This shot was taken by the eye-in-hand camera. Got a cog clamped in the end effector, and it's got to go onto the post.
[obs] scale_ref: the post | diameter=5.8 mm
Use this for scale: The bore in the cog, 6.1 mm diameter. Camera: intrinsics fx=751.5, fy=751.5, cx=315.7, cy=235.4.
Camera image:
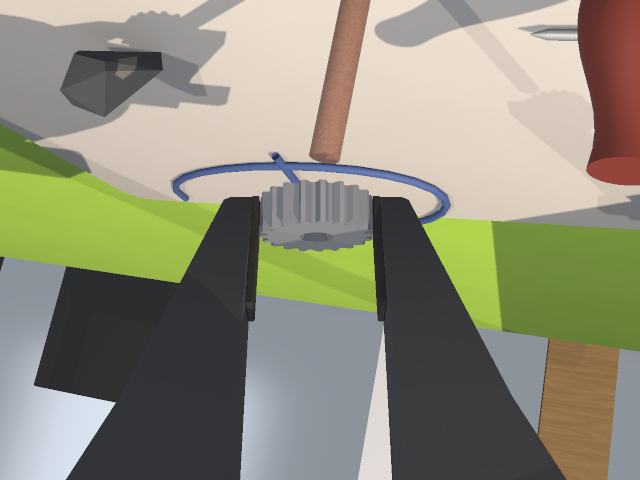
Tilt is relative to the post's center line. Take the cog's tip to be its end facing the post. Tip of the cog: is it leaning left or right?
Left.
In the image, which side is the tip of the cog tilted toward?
Left
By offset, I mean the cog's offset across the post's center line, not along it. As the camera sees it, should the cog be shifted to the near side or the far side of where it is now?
the far side
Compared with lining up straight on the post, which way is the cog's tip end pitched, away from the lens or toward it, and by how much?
Away from the lens, 3°
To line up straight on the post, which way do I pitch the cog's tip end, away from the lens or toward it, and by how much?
Toward the lens, 3°
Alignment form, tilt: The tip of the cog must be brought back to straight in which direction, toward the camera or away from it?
The tip must be brought back 3° toward the camera.
